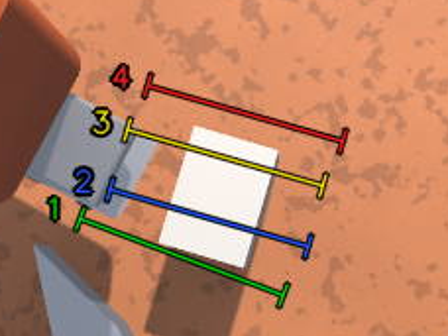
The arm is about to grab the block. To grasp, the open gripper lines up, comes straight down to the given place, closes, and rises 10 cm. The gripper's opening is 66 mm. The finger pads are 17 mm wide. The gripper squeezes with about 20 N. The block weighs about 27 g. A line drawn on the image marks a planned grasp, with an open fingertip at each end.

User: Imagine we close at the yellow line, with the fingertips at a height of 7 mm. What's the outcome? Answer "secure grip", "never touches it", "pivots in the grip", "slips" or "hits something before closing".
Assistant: secure grip
